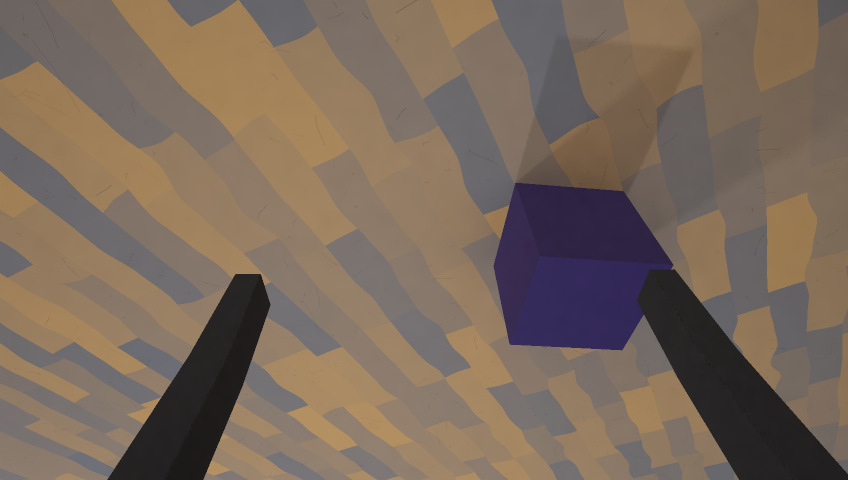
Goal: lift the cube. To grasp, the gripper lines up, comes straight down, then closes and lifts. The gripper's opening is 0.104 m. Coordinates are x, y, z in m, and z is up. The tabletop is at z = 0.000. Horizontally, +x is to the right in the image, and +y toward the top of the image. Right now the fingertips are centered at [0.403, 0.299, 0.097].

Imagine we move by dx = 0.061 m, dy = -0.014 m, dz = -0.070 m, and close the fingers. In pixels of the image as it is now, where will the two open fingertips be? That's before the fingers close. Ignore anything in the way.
[462, 192] and [708, 190]

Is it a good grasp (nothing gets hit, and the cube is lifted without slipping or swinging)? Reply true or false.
false

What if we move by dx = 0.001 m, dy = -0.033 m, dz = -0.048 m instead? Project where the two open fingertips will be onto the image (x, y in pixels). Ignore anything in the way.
[318, 264] and [574, 261]

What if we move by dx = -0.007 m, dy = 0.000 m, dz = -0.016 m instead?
[255, 253] and [598, 249]
